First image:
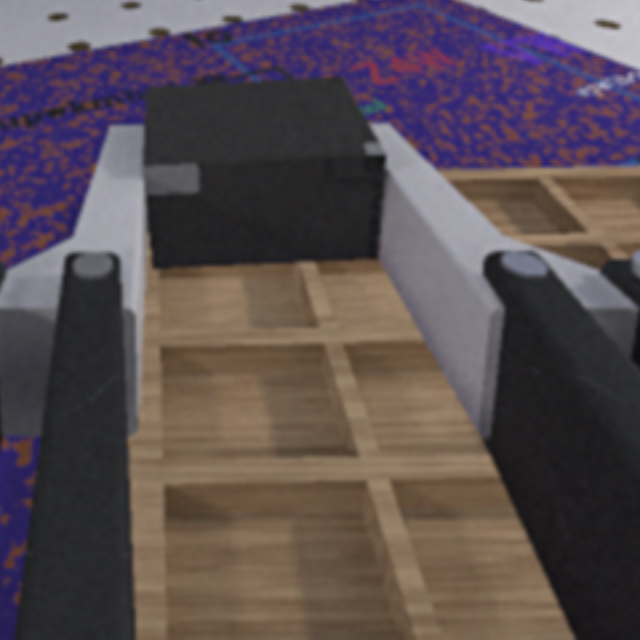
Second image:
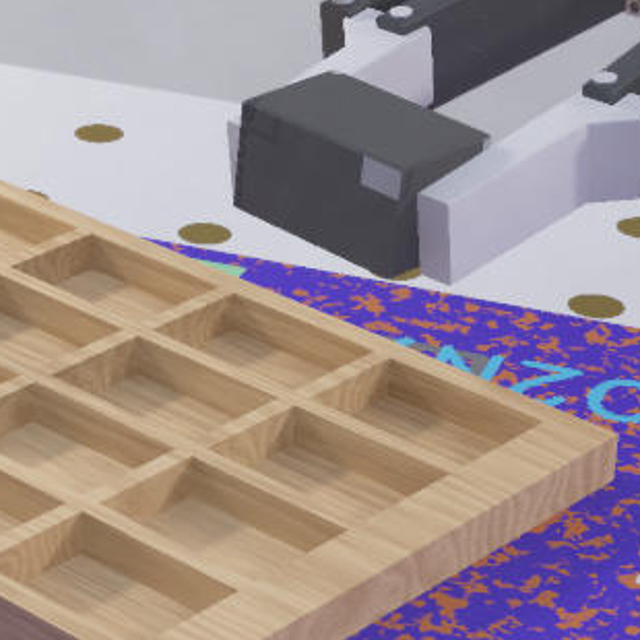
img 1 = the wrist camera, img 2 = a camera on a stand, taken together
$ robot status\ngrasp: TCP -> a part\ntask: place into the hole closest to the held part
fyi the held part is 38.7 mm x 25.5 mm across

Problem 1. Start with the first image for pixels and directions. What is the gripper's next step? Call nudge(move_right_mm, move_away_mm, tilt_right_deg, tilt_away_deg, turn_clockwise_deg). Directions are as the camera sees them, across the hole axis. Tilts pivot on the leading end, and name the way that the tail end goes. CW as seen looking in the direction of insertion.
nudge(1.2, 2.0, 3, 1, -1)
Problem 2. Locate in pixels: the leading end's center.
(254, 216)
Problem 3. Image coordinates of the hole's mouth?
(250, 396)
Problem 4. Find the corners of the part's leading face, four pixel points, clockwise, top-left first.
(156, 181), (336, 172), (373, 259), (155, 269)
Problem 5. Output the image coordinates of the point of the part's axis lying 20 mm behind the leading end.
(252, 126)
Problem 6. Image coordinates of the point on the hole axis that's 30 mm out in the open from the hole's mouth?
(256, 291)
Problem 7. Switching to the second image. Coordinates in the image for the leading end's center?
(353, 226)
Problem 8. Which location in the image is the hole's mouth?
(327, 461)
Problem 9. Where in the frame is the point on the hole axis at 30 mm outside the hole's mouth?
(335, 323)
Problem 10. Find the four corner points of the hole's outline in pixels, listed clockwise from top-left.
(207, 448), (294, 405), (450, 473), (363, 522)
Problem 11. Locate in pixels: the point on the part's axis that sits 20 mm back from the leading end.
(365, 128)
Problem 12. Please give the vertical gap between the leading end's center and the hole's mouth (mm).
50.4 mm
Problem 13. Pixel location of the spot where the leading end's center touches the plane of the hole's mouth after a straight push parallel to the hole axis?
(339, 461)
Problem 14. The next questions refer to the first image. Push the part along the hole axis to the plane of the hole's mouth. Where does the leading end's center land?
(245, 403)
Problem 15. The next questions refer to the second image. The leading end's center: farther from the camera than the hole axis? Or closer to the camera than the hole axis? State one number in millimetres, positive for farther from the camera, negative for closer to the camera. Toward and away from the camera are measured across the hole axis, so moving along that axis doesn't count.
0.4
